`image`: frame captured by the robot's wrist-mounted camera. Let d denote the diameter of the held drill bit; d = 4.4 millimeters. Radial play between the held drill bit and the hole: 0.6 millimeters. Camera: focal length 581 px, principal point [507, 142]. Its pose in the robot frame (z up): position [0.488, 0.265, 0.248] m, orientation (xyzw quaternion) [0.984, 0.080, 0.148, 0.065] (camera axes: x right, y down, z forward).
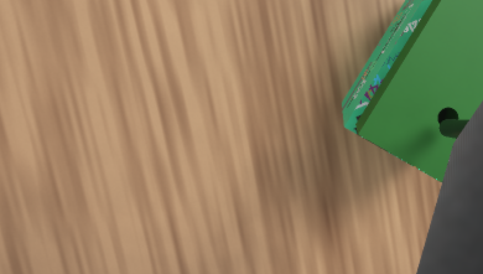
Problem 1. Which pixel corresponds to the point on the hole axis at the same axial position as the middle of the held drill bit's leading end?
[454, 121]

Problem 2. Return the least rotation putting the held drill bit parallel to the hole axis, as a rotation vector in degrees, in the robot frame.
[6, -1, 0]

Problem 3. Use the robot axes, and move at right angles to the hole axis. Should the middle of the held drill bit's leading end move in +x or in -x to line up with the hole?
+x

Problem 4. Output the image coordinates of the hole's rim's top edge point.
[447, 107]

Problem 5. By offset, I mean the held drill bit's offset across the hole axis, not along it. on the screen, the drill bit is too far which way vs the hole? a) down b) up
a

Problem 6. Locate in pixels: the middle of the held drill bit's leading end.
[447, 128]

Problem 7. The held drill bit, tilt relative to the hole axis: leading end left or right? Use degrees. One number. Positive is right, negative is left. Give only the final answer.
-2

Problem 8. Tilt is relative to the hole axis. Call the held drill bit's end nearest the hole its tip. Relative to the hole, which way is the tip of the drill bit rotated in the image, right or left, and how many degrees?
Left, 2 degrees

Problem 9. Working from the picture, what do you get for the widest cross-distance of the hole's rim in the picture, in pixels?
21 px

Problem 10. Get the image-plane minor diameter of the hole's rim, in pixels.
21 px

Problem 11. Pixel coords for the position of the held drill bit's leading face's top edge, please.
[447, 120]

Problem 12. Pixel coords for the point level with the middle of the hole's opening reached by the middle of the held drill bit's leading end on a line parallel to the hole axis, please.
[441, 123]

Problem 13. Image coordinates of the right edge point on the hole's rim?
[458, 117]

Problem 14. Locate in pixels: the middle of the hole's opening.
[448, 118]

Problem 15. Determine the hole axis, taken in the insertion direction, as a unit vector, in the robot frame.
[0.00, 0.00, -1.00]

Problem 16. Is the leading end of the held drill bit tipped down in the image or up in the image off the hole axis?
down

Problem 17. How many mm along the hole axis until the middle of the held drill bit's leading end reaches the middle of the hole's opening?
Unclear from nearly end-on: roughly 0 to 16 mm. A side view would settle it.

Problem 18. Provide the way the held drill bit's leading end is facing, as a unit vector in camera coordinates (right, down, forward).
[-0.31, -0.05, 0.95]
